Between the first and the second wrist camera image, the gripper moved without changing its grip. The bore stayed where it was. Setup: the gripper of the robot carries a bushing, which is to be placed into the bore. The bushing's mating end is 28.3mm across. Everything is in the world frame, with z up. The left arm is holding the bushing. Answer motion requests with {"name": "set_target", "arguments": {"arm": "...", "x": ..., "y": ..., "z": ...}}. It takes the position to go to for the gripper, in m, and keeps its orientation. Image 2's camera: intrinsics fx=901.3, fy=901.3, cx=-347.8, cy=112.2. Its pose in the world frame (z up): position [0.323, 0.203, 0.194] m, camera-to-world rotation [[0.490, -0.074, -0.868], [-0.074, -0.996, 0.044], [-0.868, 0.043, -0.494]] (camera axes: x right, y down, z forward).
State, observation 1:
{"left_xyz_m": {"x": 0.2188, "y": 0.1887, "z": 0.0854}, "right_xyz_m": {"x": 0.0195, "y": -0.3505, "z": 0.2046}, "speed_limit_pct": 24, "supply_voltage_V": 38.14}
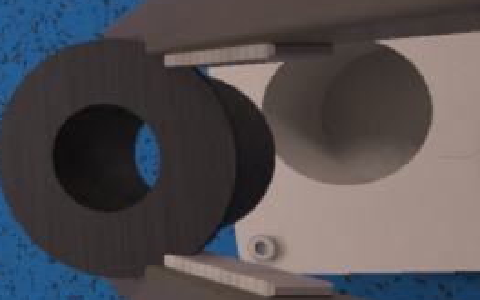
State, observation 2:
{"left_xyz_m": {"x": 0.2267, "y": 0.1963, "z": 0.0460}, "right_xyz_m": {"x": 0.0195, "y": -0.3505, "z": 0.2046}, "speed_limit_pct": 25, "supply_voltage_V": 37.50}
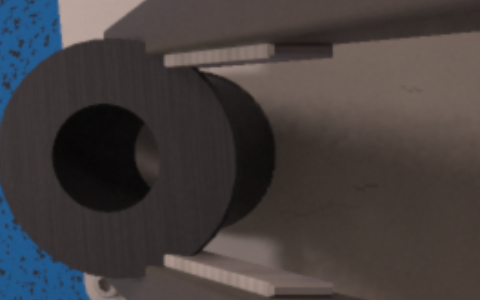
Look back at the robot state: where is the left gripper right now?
{"x": 0.2267, "y": 0.1963, "z": 0.0460}

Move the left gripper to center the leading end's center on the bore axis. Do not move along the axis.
{"name": "set_target", "arguments": {"arm": "left", "x": 0.2255, "y": 0.1967, "z": 0.0460}}

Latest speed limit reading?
25%
